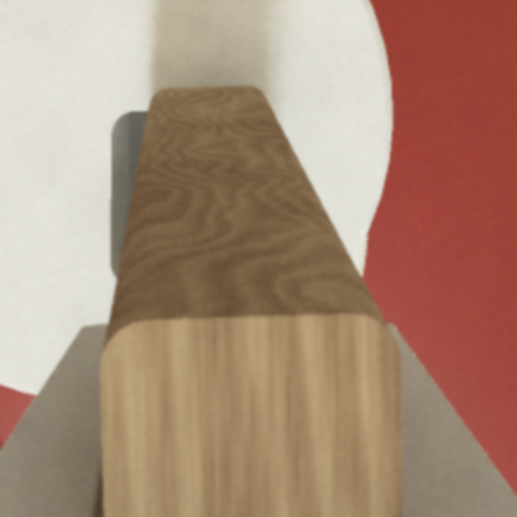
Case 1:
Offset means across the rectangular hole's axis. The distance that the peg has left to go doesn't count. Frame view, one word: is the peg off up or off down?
up
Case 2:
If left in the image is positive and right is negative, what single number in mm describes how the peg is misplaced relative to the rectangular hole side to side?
-8.4 mm
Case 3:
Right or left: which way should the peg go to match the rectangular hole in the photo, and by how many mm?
Left, 8.4 mm
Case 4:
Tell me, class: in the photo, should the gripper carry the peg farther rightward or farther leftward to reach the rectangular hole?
It should carry it farther leftward.
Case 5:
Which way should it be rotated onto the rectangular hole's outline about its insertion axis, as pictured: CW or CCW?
CW
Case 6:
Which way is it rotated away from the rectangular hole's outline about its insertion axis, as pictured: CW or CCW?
CCW
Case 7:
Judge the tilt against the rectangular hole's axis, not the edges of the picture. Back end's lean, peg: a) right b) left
a
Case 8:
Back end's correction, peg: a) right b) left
b
